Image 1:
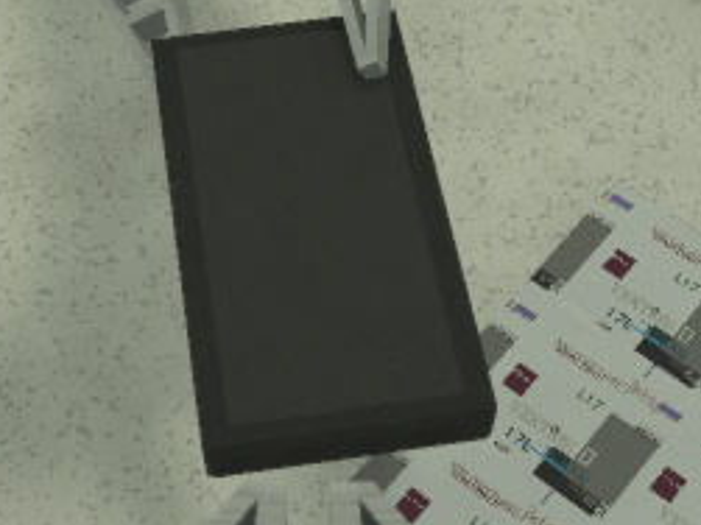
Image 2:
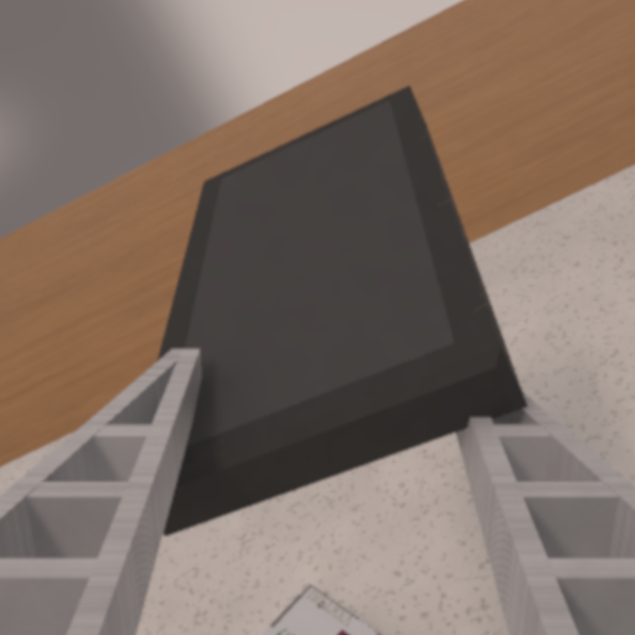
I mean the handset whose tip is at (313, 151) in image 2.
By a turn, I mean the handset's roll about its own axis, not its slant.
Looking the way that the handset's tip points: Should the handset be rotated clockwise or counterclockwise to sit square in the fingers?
Clockwise
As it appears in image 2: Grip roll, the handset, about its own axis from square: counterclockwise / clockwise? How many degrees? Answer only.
Counterclockwise, 26 degrees
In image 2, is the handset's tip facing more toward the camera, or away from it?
Away
